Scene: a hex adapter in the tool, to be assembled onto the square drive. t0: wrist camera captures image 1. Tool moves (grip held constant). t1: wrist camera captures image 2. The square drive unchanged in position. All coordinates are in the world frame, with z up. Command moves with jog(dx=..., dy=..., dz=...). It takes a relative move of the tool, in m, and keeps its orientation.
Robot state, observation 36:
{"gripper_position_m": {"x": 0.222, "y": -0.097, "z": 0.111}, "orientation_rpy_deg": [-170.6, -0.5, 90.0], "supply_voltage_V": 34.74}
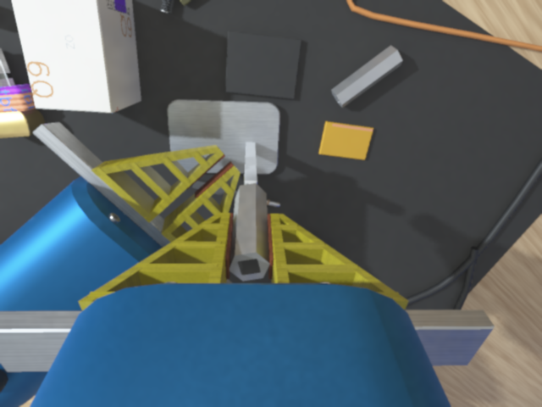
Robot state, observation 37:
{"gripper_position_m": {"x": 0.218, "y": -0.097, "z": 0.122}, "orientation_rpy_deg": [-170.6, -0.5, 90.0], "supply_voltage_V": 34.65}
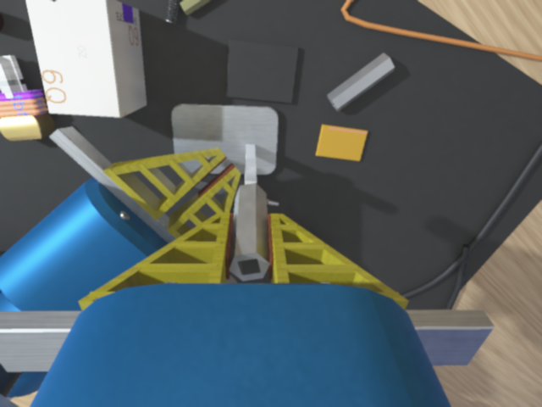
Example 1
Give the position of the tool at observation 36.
{"x": 0.222, "y": -0.097, "z": 0.111}
